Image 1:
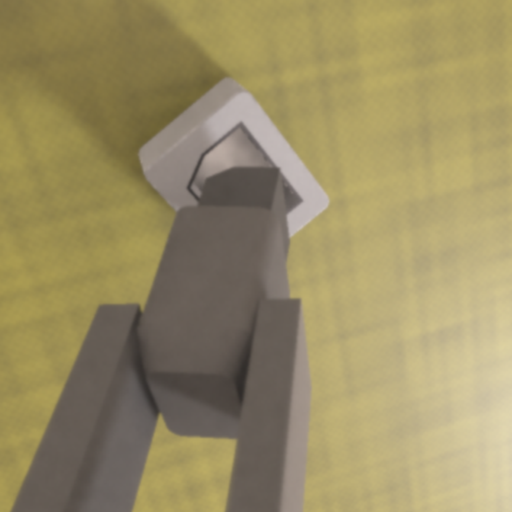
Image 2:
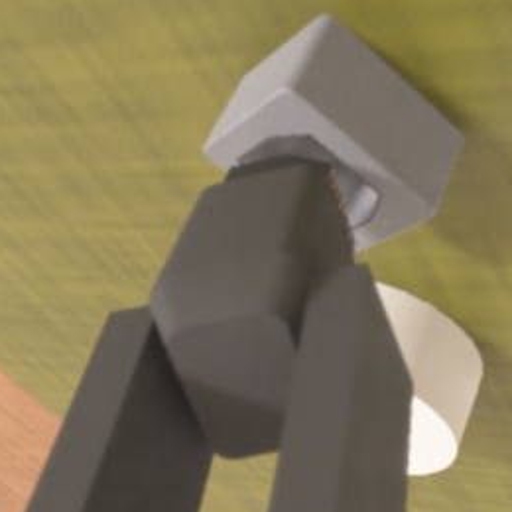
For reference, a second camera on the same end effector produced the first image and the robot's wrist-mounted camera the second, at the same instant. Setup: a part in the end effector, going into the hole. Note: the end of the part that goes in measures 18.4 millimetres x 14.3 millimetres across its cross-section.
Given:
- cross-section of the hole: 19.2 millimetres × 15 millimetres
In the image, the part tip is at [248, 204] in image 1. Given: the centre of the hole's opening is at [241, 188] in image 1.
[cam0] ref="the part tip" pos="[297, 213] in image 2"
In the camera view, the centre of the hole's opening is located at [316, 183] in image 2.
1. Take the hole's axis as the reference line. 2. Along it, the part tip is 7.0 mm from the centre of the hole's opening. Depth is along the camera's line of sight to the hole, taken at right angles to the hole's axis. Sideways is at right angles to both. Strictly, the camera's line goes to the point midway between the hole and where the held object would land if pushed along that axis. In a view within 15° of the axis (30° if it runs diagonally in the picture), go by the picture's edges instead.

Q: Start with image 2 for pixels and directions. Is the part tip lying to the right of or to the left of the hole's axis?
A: left
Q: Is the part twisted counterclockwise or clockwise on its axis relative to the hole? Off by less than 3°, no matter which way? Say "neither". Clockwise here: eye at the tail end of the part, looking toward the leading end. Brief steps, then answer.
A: Across its leading end, its midline runs from [251, 223] to [343, 202]
Matched to the hole, that would run from [264, 243] to [330, 181]
So it's rolled about 30° clockwise
So: clockwise
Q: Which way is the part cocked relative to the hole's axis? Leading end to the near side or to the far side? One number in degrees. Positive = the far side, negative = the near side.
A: 32
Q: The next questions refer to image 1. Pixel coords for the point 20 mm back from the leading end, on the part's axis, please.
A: [230, 281]
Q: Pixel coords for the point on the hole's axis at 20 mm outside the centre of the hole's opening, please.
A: [263, 220]
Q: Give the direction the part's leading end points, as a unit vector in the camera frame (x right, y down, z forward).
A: [0.08, -0.77, 0.63]
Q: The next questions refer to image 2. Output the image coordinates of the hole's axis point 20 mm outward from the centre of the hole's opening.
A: [265, 287]
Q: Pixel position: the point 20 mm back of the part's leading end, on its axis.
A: [279, 276]
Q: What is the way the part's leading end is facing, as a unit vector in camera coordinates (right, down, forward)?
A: [-0.01, -0.51, 0.86]
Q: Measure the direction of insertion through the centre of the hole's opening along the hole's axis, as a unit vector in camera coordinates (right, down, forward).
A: [0.30, -0.81, 0.51]
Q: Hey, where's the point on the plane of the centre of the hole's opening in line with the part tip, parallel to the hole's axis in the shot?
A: [314, 178]
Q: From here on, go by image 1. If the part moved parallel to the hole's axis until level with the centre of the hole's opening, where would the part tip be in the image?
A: [241, 194]
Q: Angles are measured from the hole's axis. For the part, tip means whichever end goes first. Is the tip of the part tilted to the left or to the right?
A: The tip is tilted to the right.
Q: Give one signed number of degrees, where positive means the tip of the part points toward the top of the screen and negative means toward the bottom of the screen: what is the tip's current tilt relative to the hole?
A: 23
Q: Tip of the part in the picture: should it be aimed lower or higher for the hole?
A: lower
